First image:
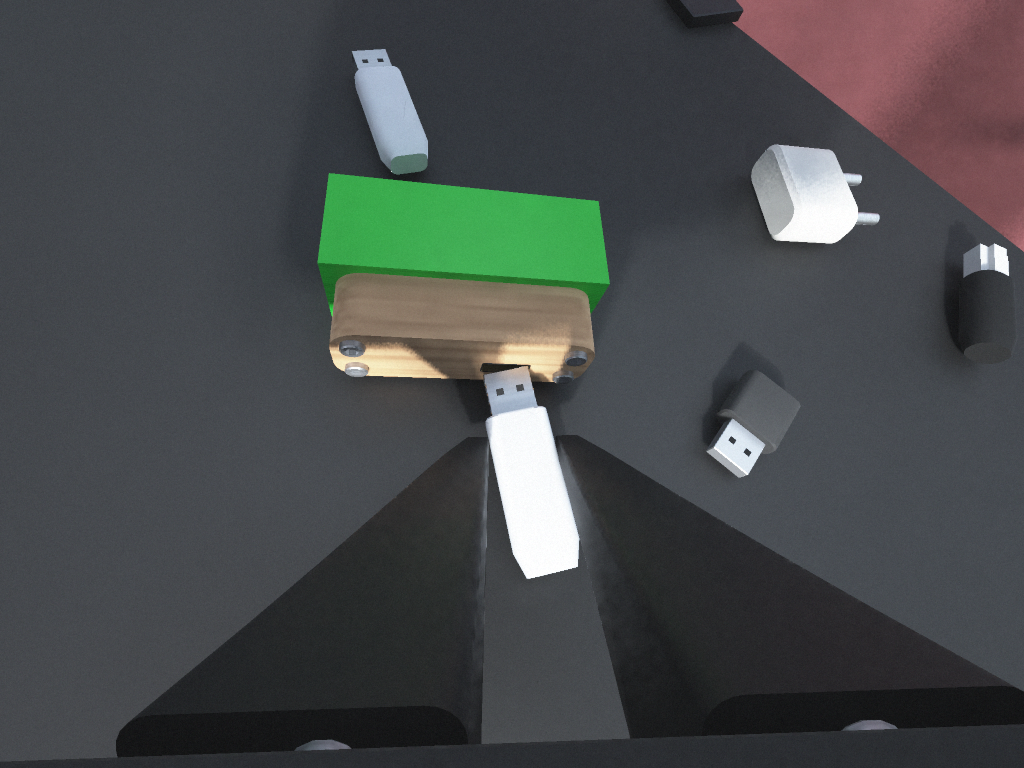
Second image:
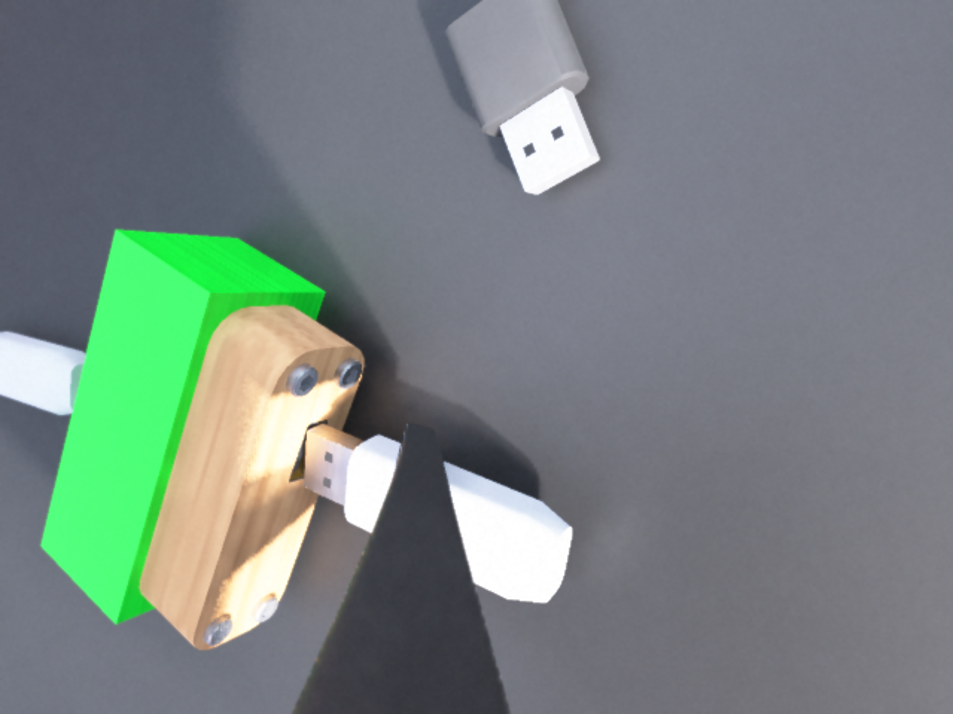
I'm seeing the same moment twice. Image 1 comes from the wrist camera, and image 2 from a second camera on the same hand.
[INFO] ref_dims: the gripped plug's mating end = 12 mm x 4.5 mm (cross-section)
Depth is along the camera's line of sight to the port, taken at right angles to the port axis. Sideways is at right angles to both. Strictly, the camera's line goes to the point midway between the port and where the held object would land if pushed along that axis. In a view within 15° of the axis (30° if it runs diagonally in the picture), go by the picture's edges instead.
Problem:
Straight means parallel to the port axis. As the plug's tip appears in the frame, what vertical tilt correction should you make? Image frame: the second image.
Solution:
Tip tilted up
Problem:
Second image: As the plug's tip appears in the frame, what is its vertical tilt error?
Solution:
Tip tilted down
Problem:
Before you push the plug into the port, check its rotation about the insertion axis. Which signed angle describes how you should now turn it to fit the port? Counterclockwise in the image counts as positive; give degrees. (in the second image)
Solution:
-9°
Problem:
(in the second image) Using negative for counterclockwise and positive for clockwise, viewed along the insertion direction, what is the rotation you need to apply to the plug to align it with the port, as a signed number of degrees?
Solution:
+9°
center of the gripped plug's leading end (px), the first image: (505, 372)
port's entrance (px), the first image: (505, 368)
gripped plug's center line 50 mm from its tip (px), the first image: (551, 567)
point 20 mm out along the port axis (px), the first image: (508, 440)
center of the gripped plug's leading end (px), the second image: (312, 455)
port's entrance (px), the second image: (308, 451)
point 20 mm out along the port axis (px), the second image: (385, 509)
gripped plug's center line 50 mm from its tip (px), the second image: (551, 562)
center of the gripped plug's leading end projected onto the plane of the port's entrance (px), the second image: (307, 451)
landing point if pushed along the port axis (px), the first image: (505, 368)
